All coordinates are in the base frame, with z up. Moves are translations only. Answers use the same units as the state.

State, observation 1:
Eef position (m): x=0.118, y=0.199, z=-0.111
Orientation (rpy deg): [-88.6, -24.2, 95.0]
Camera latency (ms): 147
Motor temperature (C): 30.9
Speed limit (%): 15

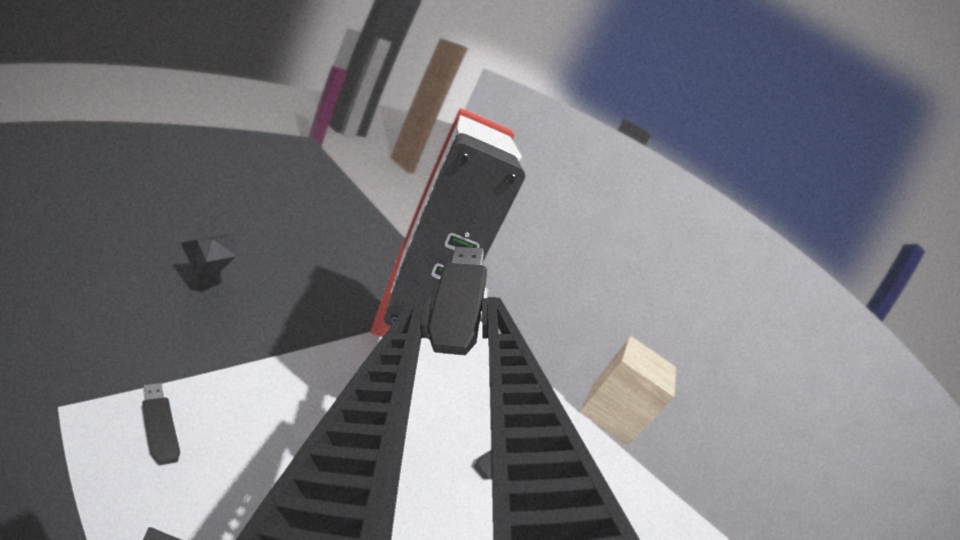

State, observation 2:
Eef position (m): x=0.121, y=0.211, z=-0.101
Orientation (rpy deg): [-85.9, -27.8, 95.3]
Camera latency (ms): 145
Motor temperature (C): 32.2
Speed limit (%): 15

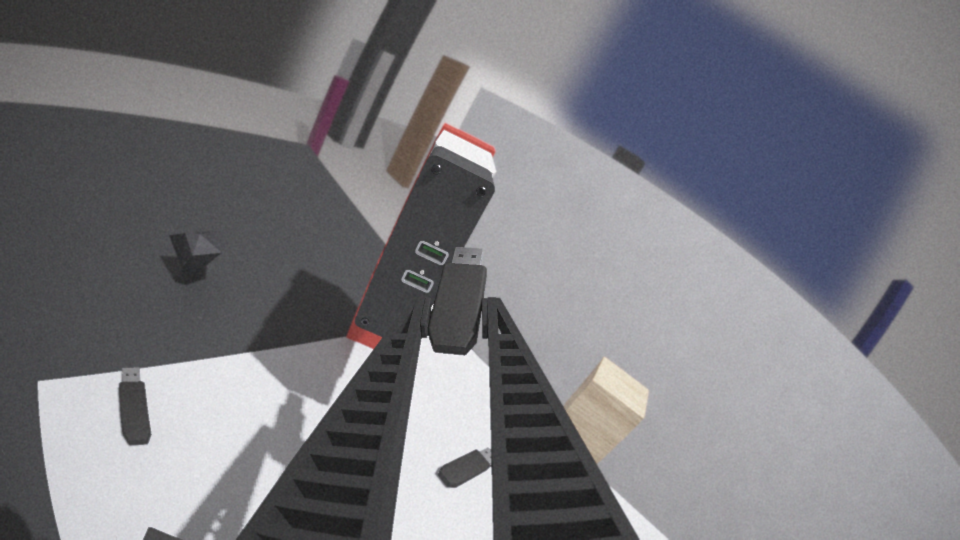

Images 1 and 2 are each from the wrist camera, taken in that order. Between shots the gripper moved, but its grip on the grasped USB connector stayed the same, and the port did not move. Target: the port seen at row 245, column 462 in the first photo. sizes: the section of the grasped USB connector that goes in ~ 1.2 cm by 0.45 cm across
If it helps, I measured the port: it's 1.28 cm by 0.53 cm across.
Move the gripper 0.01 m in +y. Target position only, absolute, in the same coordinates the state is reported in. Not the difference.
x=0.121, y=0.221, z=-0.101

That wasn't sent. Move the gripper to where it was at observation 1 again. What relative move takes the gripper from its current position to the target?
x=-0.003, y=-0.012, z=-0.010

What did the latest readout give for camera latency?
145 ms
